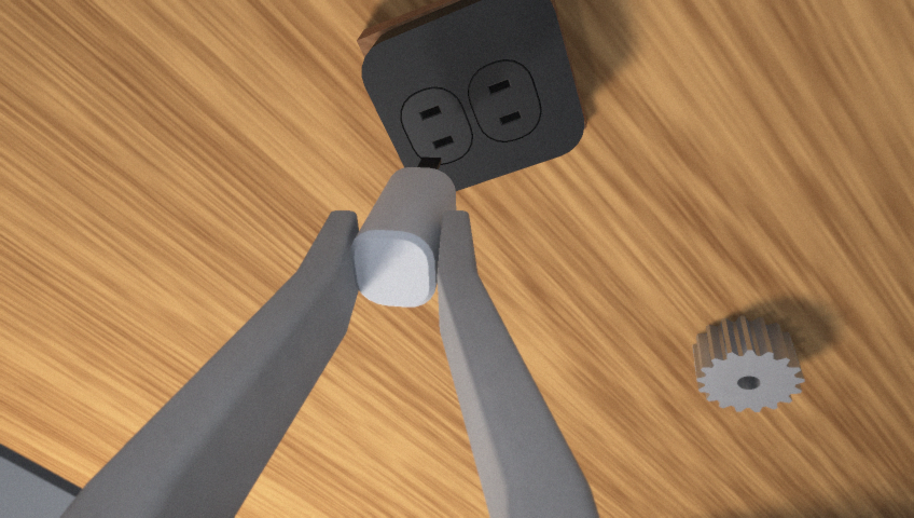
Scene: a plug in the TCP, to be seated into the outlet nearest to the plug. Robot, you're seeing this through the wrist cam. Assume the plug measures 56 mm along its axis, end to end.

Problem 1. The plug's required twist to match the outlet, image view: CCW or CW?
CCW
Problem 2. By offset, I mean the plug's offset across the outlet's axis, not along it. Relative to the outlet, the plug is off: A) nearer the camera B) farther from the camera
B
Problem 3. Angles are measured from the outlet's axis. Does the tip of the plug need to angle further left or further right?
Further left
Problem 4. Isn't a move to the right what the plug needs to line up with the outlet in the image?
No
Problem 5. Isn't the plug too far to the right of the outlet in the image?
Yes
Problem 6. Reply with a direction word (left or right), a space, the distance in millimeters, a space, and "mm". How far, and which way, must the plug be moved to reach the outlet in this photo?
left 1.8 mm
